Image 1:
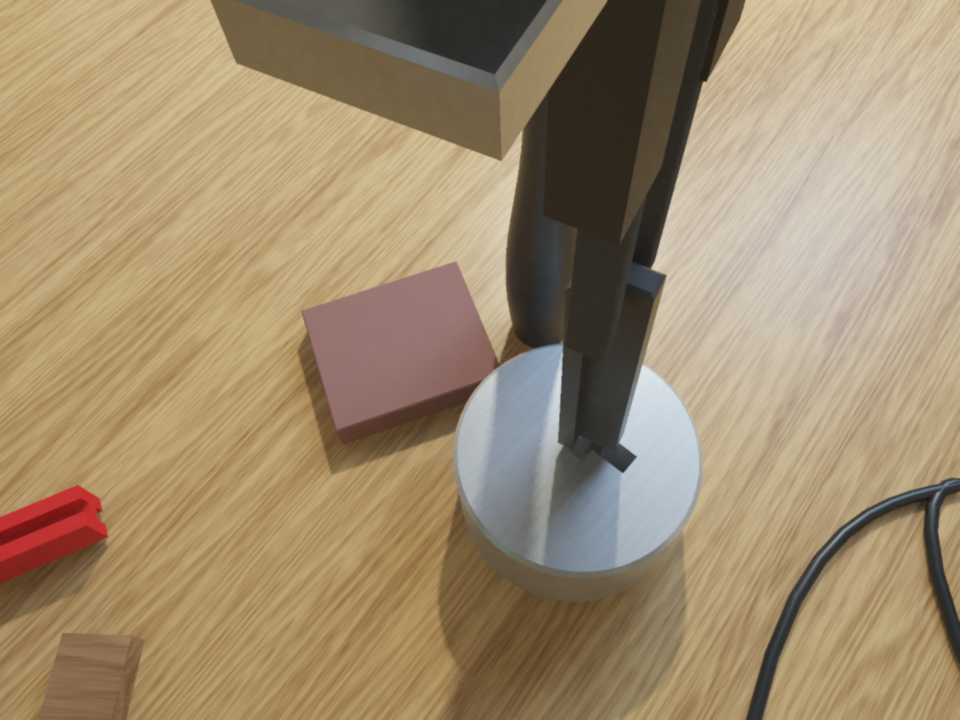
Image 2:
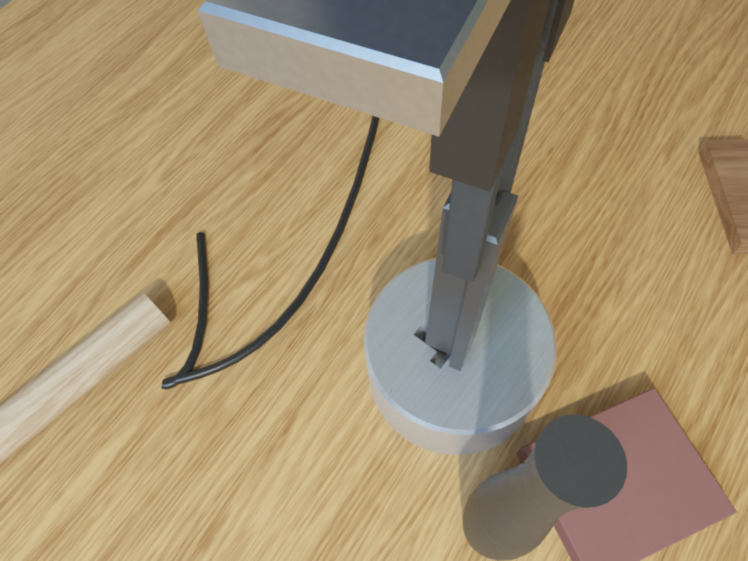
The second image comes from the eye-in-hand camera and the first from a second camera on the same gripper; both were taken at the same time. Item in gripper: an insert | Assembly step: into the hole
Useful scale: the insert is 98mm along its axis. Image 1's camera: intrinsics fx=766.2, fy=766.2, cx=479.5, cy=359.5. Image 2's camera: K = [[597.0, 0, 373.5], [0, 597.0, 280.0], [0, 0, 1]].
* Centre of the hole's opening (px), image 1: x=607, y=447
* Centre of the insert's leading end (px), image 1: x=593, y=432
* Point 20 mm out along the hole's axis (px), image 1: x=614, y=424
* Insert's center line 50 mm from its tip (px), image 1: x=605, y=367
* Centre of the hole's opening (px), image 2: x=435, y=340
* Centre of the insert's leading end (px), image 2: x=447, y=345
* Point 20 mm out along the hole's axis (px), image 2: x=438, y=321
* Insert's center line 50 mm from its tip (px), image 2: x=460, y=289
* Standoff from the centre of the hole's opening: 3 mm
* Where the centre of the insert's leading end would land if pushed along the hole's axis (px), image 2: x=447, y=348
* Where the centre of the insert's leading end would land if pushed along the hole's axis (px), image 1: x=593, y=436
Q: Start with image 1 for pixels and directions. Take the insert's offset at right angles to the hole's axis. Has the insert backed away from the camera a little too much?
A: Yes
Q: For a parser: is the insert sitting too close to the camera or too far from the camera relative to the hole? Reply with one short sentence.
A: It is too far from the camera.
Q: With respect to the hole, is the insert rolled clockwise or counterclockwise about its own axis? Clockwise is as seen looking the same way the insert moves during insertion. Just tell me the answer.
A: Counterclockwise
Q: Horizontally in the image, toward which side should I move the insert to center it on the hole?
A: The right.
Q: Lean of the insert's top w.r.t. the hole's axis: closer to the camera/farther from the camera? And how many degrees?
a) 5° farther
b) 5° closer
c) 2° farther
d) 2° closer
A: d
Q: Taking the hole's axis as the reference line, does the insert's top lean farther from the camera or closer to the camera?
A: Closer
